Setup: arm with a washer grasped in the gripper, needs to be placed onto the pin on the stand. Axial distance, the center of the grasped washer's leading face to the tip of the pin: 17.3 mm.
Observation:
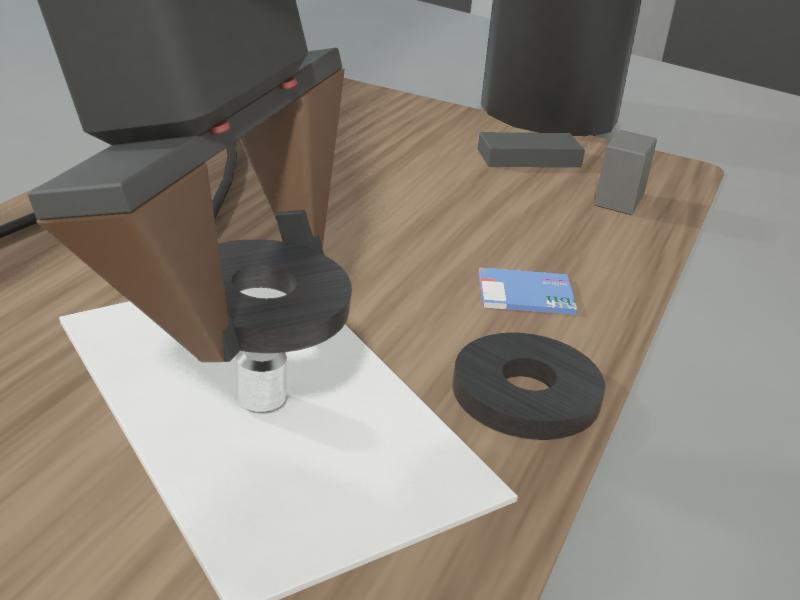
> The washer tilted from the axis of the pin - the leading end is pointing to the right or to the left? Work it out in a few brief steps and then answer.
Leading end at (262, 304)
10 mm back along its center line: (264, 270)
If it were straight, that would be at (263, 269)
The difference has a component of 1.7 px to the right
At about 4.07 px/mm, that's 1.7 / 4.07 = 0.4 mm
Its top leans asin(0.4 / 10) = 2° that way, so its leading end points to the left
Answer: left
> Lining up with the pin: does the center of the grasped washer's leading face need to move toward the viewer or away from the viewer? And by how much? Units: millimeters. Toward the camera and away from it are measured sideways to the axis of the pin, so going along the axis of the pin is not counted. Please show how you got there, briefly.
Leading end at (262, 304), pin at (261, 351)
Gap along the axis ≈ 17.3 mm
Pushed straight on, it lands at (262, 360)
Its miss has a component of 8.9 px toward the viewer
Scale that way ≈ 2.16 px/mm
Offset = 8.9 / 2.16 = 4.1 mm
Answer: away, 4.1 mm
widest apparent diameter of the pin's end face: 36 px
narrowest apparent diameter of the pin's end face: 20 px
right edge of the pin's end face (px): (279, 351)
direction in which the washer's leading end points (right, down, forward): [-0.13, 0.85, 0.52]
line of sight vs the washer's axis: 58°
